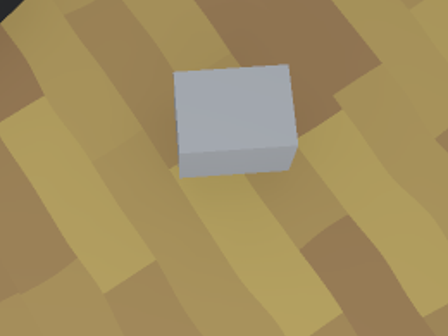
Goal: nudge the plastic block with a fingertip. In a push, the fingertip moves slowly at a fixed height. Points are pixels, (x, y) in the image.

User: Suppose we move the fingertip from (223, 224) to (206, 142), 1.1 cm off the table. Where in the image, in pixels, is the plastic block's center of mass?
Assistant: (232, 122)

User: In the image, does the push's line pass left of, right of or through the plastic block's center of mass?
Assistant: Left of it

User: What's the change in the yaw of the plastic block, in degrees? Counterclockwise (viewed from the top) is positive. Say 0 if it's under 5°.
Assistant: -30
